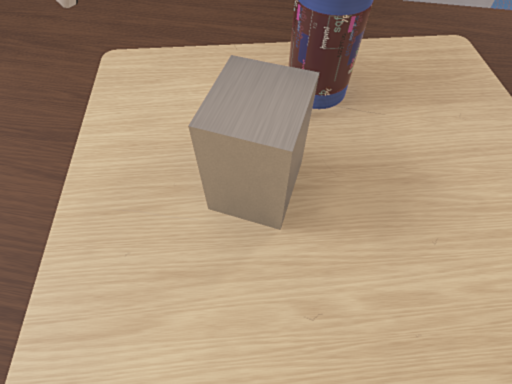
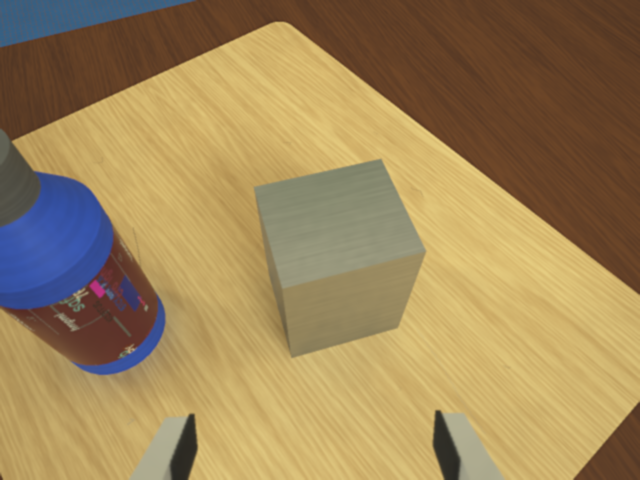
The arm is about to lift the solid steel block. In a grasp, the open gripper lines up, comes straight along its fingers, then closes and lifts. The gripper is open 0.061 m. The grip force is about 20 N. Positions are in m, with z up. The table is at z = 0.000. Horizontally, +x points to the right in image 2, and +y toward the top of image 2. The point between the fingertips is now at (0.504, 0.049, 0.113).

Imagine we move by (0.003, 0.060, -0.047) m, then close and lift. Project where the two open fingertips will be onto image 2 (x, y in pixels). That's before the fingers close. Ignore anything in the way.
(250, 298) and (399, 297)

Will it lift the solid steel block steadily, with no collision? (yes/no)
no

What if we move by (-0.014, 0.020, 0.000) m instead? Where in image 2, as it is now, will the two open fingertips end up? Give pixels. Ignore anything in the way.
(155, 355) and (372, 352)

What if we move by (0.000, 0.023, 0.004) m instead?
(205, 341) and (425, 338)

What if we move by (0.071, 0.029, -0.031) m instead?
(433, 360) and (608, 358)

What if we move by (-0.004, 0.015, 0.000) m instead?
(190, 374) and (412, 371)

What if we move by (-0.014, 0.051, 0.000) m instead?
(175, 259) and (369, 257)

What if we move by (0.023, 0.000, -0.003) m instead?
(285, 433) and (516, 429)

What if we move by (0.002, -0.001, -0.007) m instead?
(207, 440) and (435, 437)

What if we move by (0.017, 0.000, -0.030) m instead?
(270, 451) and (466, 448)
